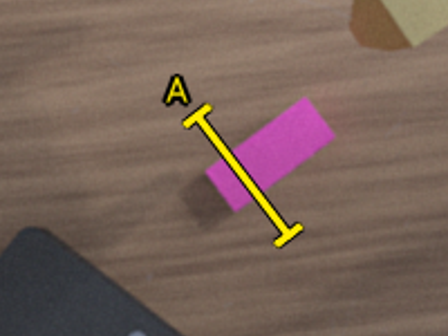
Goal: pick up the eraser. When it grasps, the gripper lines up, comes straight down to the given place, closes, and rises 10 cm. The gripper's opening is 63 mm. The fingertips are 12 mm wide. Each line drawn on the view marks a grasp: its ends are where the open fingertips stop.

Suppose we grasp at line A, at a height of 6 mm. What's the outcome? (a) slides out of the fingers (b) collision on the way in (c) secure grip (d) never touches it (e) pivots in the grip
c
